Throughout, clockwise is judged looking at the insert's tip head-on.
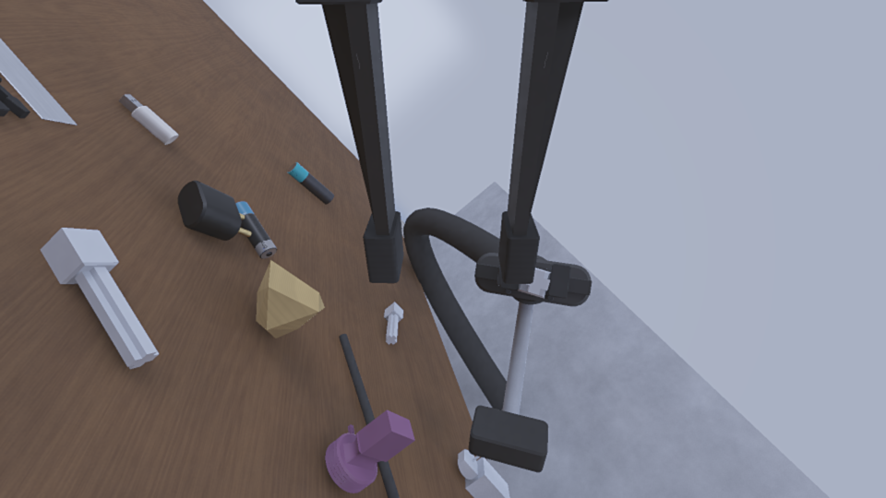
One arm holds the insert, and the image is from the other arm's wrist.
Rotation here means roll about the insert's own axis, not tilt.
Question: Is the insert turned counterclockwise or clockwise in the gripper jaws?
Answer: clockwise

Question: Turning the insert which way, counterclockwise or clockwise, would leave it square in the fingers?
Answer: counterclockwise
